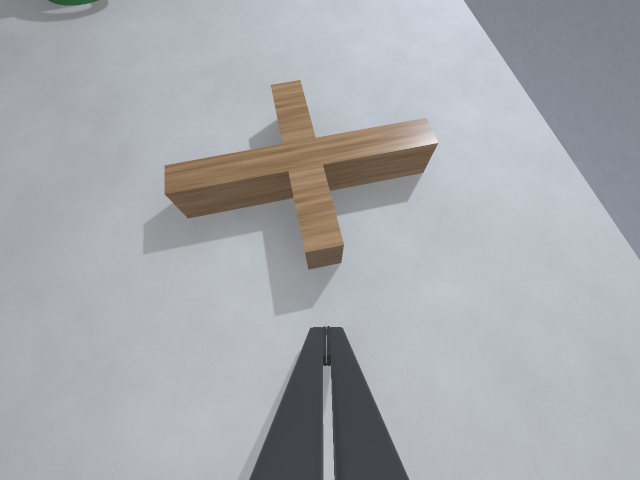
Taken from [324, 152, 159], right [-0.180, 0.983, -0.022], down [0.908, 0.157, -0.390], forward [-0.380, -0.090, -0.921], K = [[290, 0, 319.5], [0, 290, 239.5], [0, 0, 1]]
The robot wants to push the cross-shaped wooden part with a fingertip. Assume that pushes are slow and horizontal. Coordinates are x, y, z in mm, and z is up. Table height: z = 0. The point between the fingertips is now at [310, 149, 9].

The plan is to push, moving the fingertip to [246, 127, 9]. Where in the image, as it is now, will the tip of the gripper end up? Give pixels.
[307, 212]

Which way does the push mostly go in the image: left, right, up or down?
up

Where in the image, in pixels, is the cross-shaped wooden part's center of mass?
[304, 169]

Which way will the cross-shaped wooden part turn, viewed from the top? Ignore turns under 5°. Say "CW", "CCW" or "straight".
straight

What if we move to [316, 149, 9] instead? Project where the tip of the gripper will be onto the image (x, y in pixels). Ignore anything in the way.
[323, 343]
